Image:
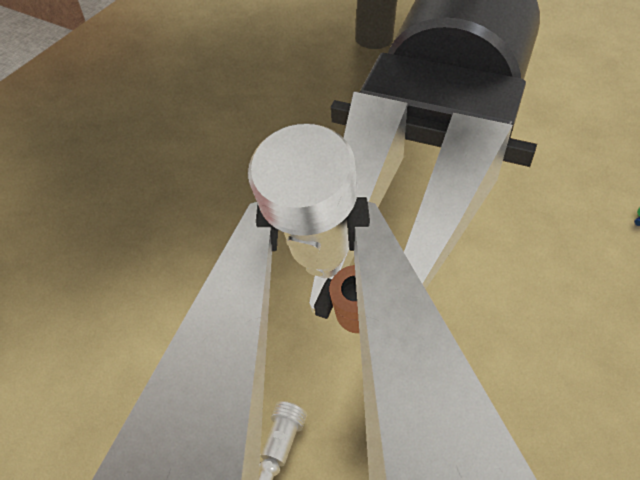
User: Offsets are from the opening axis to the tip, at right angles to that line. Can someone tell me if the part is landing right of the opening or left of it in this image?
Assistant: It's landing left of it.

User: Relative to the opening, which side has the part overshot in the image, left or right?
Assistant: Left

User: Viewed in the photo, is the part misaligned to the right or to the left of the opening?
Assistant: Left

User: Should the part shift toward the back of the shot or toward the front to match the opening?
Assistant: Toward the front
